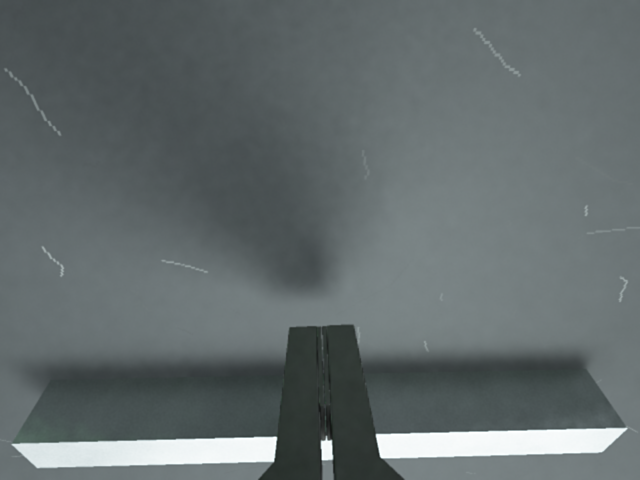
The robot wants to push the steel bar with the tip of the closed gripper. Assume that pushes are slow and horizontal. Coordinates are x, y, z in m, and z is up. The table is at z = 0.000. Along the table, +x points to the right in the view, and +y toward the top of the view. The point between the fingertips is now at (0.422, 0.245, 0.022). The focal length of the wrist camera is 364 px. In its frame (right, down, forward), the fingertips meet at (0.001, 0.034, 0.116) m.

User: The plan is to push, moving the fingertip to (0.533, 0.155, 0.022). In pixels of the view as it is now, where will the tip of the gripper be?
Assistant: (555, 457)

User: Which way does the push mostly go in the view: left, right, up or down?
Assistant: right

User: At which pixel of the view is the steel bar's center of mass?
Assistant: (325, 415)

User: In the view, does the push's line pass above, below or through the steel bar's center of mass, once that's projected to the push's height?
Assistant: Above it

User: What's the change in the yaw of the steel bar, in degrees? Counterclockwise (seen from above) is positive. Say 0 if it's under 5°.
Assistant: -17

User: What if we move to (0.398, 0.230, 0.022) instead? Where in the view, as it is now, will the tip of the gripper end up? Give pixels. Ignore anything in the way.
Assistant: (251, 375)

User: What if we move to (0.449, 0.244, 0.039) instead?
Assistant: (419, 395)

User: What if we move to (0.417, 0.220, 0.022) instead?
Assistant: (307, 388)
